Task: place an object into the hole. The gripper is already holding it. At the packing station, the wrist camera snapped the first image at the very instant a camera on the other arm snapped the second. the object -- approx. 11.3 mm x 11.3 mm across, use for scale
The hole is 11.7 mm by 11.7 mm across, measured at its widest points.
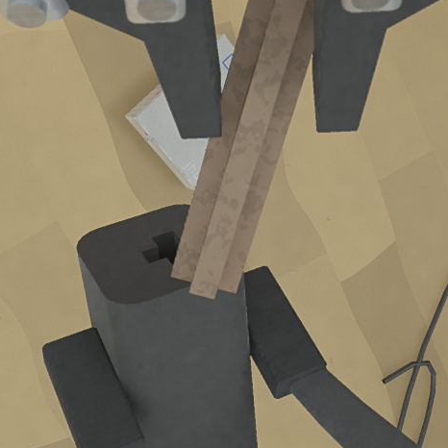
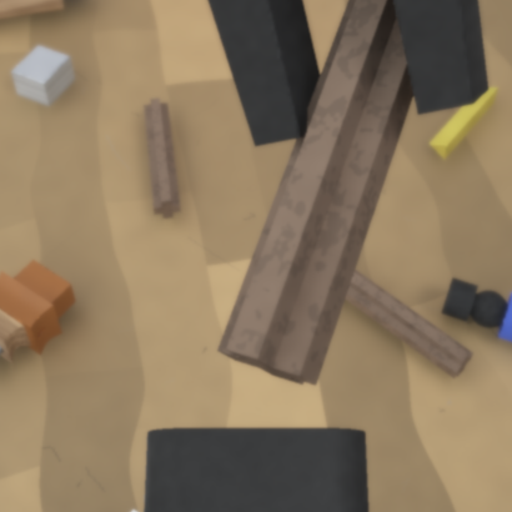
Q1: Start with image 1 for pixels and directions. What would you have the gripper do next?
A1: Tilt the object's tail end 20 degrees left and 4 degrees closer to the camera, pivoting on its tip. Twist it 30 degrees counterclockwise, as seen from its tail end. Move the object 5 mm left and 20 mm farther from the camera. Then guide it straight in.
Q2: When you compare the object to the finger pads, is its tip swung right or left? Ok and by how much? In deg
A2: Left, 19 degrees
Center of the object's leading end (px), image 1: (204, 278)
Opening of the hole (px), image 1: (173, 245)
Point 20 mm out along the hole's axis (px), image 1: (161, 154)
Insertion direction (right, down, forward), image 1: [0.07, 0.87, 0.49]
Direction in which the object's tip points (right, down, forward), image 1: [-0.27, 0.89, 0.38]
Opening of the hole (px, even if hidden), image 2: (280, 436)
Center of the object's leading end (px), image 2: (265, 367)
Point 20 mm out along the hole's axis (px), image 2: (278, 289)
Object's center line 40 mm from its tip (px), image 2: (373, 64)
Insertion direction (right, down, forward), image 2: [0.00, 0.94, -0.35]
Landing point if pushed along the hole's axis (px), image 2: (265, 421)
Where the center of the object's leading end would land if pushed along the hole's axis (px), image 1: (207, 306)
